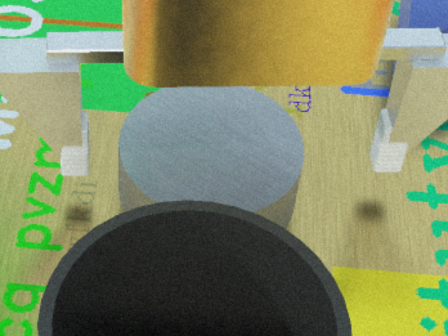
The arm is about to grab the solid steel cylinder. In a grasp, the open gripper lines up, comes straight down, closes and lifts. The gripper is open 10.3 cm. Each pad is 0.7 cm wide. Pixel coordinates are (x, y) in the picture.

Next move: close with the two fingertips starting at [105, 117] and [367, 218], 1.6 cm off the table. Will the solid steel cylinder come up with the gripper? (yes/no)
yes
